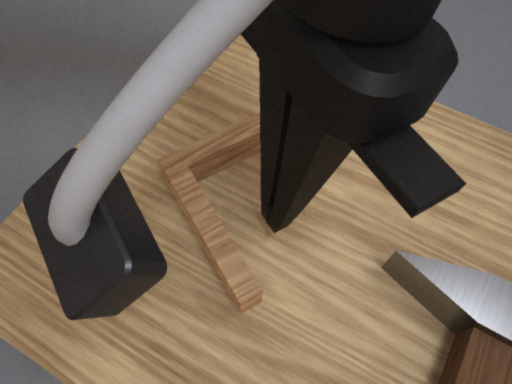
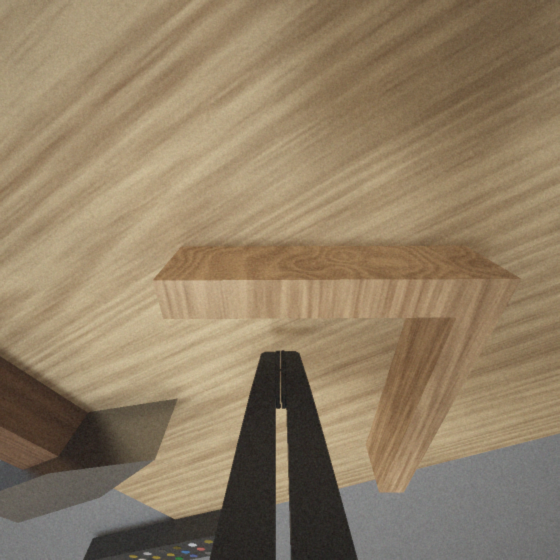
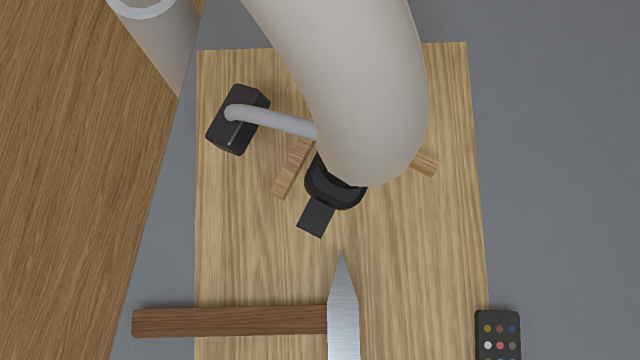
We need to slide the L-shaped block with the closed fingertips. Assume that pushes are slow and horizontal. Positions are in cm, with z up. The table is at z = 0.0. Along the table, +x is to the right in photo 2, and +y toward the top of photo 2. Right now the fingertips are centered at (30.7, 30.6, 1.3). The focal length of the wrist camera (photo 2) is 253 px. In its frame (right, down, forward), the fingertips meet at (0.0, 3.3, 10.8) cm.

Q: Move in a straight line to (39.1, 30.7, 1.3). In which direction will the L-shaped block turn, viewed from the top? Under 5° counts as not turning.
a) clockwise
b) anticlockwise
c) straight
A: c
